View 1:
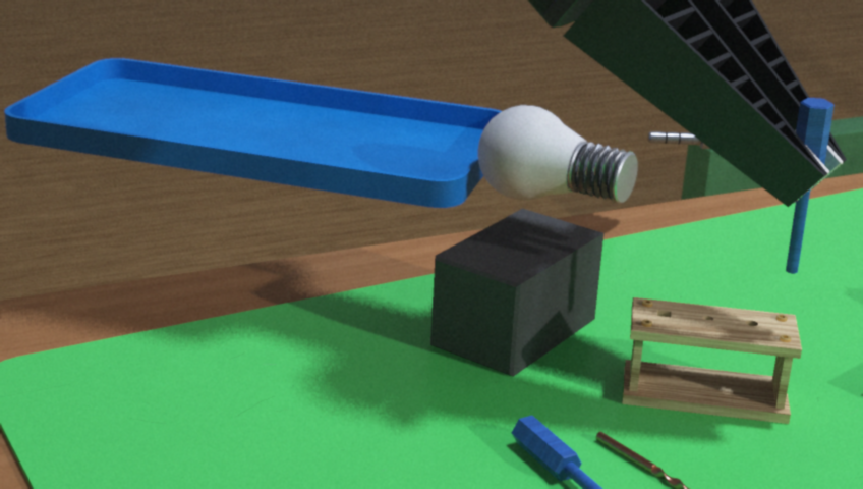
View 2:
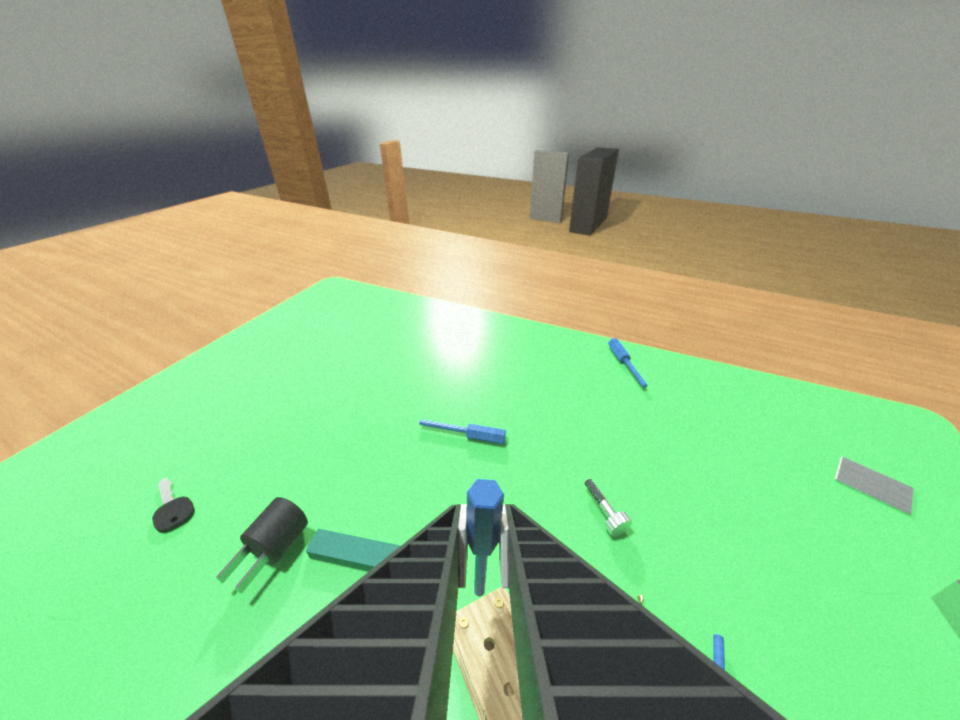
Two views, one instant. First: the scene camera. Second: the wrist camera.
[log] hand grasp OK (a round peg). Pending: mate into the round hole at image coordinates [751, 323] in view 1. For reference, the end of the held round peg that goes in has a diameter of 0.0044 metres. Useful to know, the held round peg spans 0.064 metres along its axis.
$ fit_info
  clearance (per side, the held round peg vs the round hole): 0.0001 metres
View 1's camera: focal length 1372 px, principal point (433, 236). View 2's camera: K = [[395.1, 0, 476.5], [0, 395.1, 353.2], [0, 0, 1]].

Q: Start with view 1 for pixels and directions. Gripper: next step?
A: Swing the round peg's top 2 degrees to the far side, pivoting on its tip. Shift the round peg 10.8 mm left. Then guide it straight in.
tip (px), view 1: (791, 271)
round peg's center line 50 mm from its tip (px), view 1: (811, 140)
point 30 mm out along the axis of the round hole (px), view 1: (763, 248)
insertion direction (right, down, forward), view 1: [-0.05, 0.92, 0.40]
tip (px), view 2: (479, 590)
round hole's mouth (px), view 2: (489, 643)
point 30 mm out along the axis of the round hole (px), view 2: (489, 612)
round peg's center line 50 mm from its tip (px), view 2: (483, 518)
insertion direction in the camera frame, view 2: [0.01, 0.81, 0.59]
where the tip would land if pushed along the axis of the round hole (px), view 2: (479, 615)
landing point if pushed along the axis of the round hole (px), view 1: (782, 328)

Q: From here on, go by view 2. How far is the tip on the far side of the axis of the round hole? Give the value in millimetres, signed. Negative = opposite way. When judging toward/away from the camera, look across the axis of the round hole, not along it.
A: +10.2

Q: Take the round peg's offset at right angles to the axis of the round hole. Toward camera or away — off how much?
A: 10.2 mm away from the camera.

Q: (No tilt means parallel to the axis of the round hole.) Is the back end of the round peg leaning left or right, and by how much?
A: Right, 2°

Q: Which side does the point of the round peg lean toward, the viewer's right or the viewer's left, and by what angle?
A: The viewer's left, 2°
